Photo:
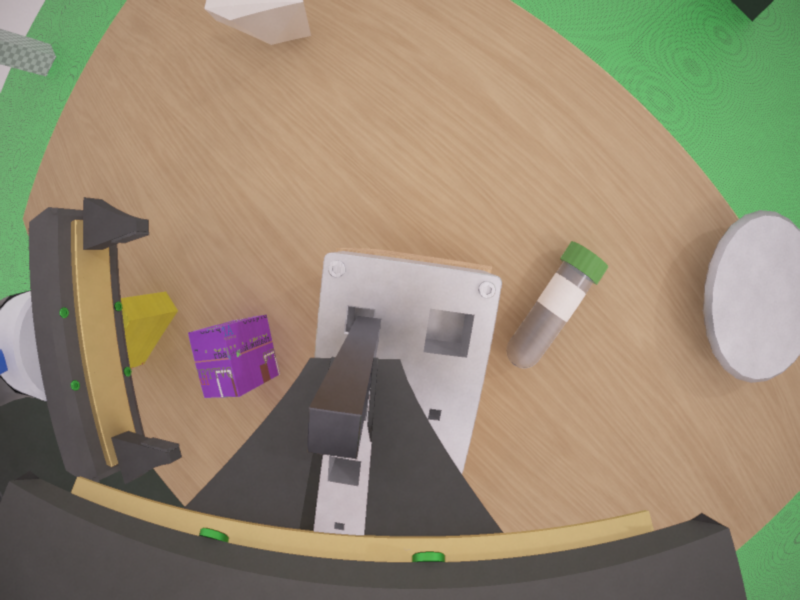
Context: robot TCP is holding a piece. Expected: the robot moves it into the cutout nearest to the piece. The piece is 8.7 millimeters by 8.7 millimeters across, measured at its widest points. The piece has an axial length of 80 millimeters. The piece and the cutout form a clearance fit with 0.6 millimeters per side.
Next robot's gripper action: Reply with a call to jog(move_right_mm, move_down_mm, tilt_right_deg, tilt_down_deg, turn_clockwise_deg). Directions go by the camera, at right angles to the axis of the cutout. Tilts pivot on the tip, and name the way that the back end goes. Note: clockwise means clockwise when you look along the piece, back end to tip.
jog(-3.4, -2.4, -2, 0, 1)

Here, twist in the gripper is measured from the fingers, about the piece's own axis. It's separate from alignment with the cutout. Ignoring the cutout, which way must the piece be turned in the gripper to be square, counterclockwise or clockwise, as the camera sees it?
It must be turned counterclockwise in the gripper.

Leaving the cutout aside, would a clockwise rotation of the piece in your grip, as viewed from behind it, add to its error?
Yes

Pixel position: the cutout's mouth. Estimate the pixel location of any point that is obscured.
(359, 321)

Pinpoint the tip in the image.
(368, 328)

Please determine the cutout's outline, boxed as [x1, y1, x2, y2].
[345, 306, 374, 336]

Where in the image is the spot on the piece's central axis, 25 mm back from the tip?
(362, 346)

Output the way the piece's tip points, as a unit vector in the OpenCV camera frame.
[-0.01, -0.15, 0.99]

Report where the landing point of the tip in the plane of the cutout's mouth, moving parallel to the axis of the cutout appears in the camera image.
(368, 327)

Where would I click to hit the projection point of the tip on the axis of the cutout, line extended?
(359, 322)

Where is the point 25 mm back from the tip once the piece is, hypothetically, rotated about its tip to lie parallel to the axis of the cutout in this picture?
(359, 347)
